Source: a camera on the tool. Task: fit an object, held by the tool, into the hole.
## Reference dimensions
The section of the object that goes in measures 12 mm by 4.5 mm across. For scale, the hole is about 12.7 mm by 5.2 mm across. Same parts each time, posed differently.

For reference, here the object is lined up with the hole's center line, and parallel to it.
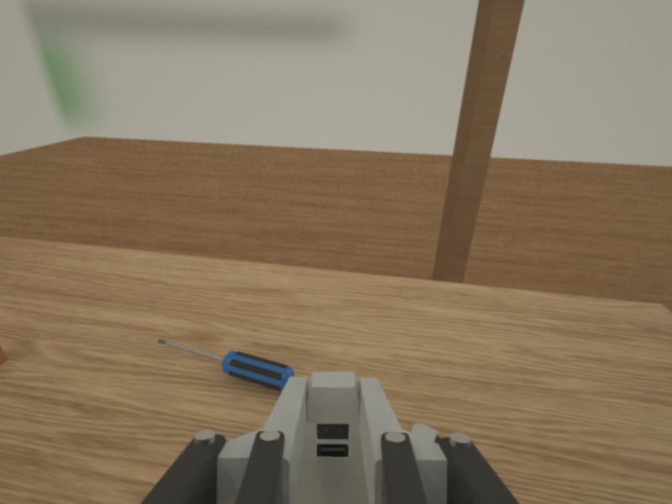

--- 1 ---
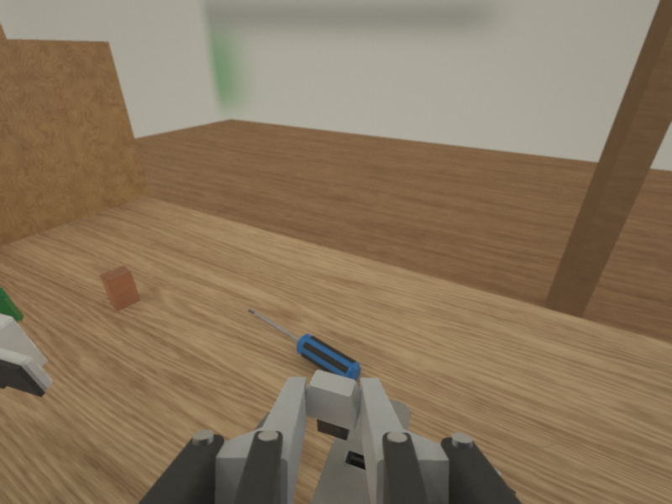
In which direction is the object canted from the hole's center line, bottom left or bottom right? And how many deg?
1° right
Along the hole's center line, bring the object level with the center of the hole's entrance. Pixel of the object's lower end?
(333, 448)

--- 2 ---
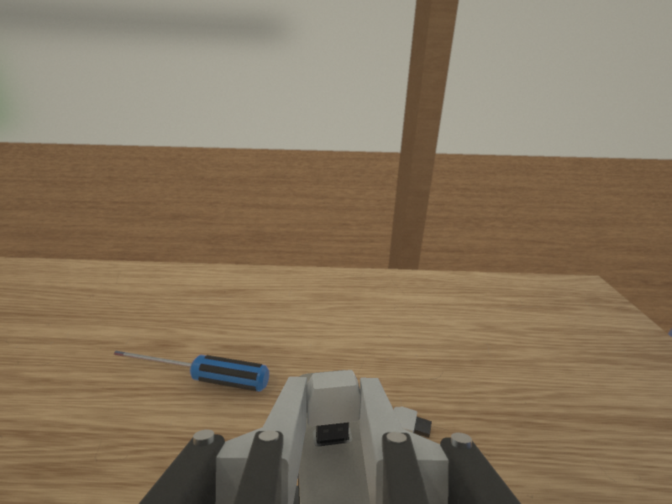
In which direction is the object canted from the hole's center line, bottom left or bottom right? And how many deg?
0°
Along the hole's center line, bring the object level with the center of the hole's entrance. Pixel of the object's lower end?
(331, 436)

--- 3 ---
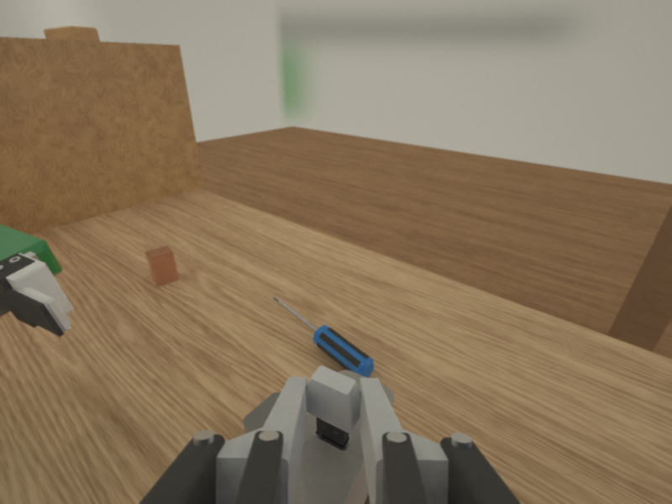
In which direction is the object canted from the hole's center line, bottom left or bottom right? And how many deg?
0°
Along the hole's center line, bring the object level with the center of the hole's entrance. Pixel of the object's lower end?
(332, 434)

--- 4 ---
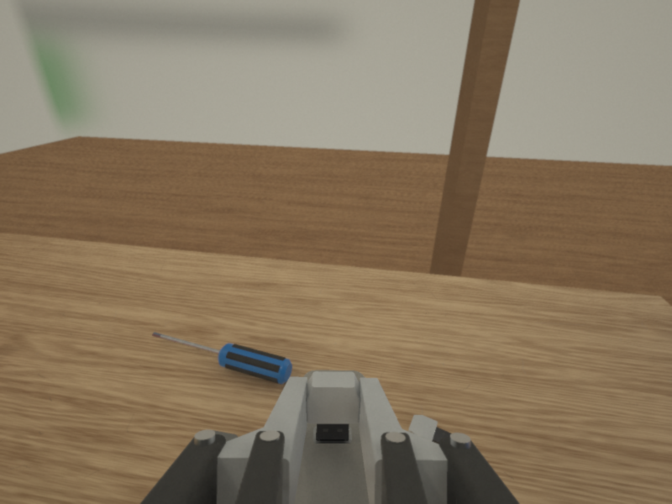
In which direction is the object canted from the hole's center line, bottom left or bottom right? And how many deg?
0°
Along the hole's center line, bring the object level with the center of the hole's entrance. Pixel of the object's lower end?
(332, 434)
